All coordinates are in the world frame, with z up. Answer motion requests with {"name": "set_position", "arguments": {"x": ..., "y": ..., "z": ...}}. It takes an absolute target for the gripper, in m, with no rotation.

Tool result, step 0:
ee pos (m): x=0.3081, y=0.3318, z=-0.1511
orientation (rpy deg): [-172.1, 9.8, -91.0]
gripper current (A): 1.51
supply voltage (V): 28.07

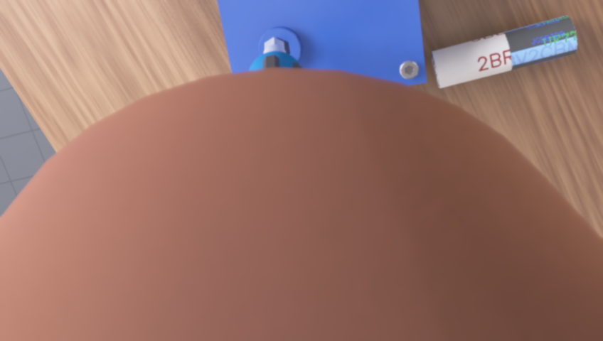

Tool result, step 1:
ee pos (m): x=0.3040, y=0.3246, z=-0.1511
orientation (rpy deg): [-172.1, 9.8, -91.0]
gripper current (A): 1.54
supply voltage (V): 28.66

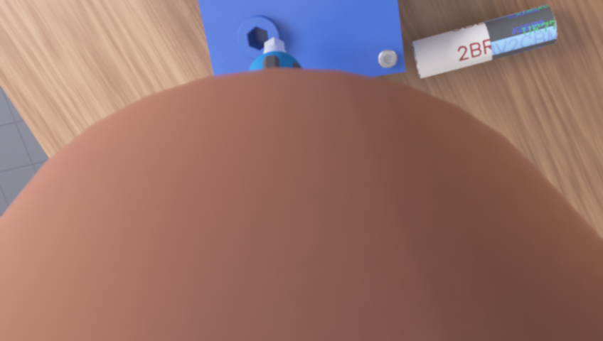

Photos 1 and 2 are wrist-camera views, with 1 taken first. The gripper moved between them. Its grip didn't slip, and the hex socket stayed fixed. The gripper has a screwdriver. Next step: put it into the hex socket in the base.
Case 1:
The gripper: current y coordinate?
0.3246 m
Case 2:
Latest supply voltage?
28.66 V
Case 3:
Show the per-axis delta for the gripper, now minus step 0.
x=-0.0041, y=-0.0072, z=0.0000
